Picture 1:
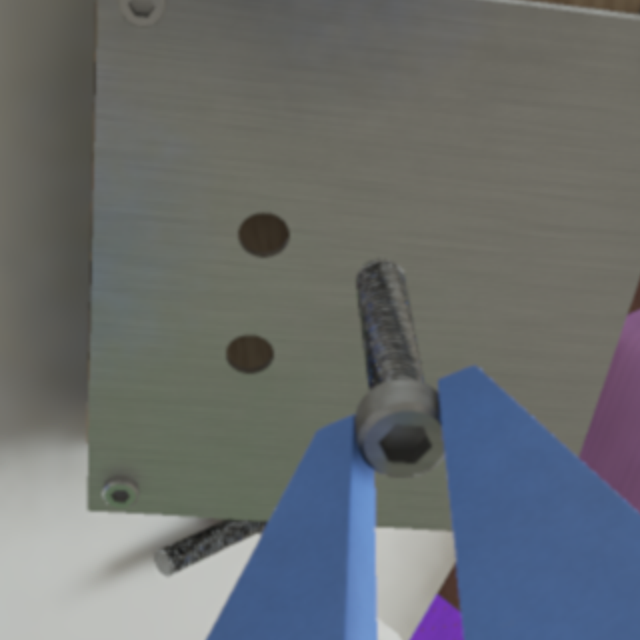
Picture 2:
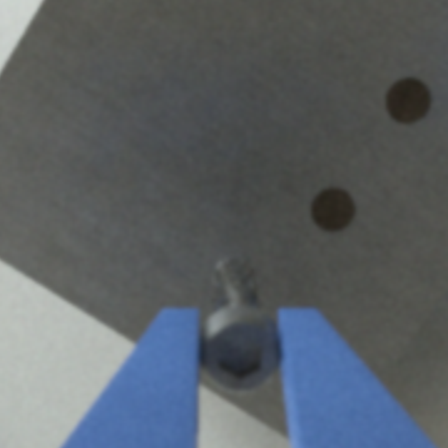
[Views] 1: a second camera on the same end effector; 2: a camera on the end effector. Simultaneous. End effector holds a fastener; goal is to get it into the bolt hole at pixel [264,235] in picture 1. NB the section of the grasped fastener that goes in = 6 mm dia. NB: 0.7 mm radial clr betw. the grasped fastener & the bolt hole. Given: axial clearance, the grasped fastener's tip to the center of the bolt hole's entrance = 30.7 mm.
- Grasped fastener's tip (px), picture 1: (380, 279)
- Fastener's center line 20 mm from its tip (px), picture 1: (394, 373)
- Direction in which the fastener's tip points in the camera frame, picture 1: [-0.07, -0.59, 0.81]
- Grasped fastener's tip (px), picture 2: (233, 278)
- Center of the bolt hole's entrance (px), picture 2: (333, 209)
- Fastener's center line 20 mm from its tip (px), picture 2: (237, 322)
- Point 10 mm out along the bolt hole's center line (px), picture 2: (340, 220)
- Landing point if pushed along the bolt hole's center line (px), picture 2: (228, 237)
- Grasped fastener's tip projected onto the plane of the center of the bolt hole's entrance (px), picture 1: (360, 160)

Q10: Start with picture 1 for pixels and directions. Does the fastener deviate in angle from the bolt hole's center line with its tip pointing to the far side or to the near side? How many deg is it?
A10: 3° to the far side

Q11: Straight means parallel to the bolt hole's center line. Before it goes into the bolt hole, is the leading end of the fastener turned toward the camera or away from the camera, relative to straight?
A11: away

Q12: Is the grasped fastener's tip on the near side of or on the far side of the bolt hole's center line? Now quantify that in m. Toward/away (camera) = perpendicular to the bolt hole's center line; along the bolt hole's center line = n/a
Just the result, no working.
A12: 0.0104 m to the near side

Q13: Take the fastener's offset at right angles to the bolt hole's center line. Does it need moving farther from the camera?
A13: Yes.

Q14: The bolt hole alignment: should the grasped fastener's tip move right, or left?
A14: Left

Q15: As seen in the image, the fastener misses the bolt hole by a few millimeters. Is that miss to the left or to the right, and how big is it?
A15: To the right, 14.5 mm

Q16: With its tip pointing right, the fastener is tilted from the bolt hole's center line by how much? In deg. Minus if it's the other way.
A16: +1

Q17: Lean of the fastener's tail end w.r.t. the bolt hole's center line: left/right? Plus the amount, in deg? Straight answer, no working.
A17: 1° left

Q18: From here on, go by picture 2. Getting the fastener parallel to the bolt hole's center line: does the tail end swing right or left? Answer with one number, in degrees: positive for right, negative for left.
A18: 0

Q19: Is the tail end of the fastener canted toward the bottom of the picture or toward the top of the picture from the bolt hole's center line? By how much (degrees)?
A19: 3° down

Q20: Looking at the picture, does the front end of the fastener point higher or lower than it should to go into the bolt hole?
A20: higher
